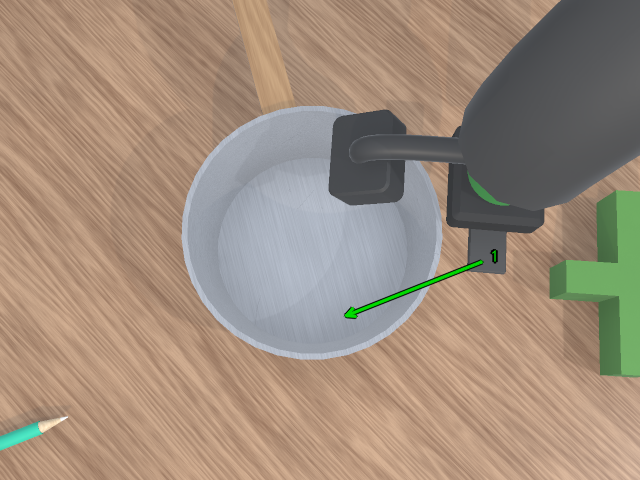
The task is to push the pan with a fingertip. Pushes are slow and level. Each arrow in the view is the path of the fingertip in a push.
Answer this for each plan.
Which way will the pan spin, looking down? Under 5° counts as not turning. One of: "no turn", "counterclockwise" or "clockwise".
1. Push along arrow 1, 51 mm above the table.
clockwise
